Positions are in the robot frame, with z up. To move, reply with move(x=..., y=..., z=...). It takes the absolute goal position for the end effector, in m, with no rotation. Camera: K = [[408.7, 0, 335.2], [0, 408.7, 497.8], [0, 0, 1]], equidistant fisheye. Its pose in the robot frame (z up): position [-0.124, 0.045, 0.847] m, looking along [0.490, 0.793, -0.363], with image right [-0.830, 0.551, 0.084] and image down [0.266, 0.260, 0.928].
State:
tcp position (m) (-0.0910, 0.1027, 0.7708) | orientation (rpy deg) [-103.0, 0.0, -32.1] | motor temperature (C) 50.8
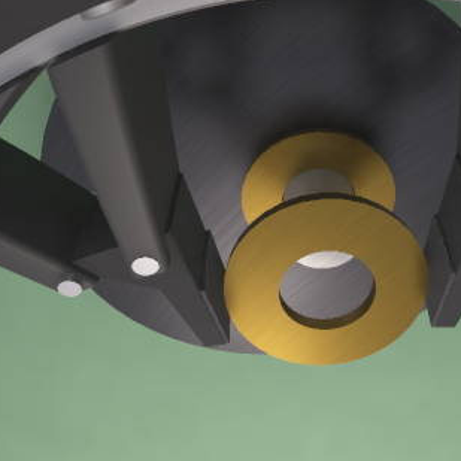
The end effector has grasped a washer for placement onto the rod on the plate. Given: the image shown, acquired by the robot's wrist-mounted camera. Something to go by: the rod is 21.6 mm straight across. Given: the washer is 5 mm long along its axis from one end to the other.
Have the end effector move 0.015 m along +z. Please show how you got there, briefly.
Now at (-0.0910, 0.1027, 0.7708)
Move by (0.0000, 0.0000, 0.0150)
x: -0.0910 + 0.0000 = -0.0910
y: 0.1027 + 0.0000 = 0.1027
z: 0.7708 + 0.0150 = 0.7858
Final answer: move(x=-0.0910, y=0.1027, z=0.7858)
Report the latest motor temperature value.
50.8 C
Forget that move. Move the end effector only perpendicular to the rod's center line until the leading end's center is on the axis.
move(x=-0.0923, y=0.1020, z=0.7708)
